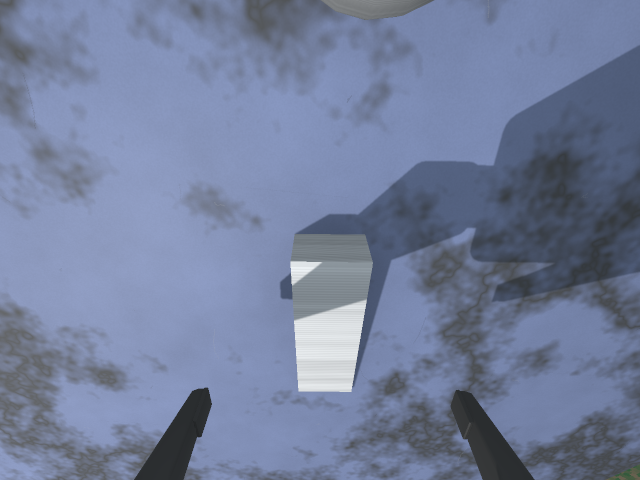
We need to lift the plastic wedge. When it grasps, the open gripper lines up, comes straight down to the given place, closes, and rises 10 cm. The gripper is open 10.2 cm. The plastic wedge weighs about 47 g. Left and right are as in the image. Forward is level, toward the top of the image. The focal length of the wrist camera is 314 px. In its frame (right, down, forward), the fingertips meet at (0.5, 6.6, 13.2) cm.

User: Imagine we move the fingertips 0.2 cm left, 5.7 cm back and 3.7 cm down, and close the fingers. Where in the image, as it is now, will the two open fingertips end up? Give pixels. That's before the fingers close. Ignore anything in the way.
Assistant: (241, 401) and (409, 402)

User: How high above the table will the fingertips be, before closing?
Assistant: 1.1 cm

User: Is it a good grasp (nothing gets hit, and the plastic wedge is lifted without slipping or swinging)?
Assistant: No
